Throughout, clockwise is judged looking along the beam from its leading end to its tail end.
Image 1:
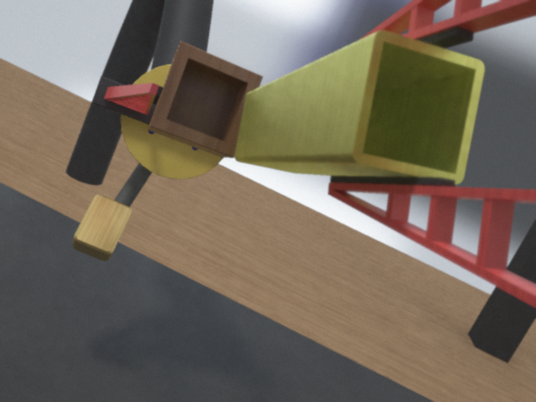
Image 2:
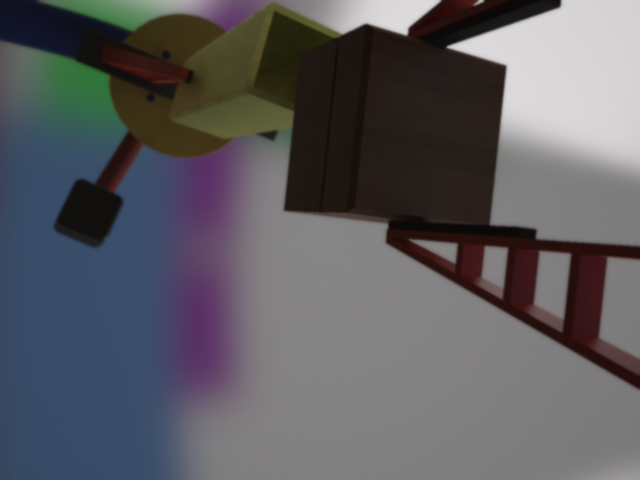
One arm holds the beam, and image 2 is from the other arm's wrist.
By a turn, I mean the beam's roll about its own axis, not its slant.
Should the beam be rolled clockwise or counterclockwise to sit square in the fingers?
Clockwise

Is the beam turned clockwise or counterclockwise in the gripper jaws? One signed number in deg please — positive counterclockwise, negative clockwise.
3
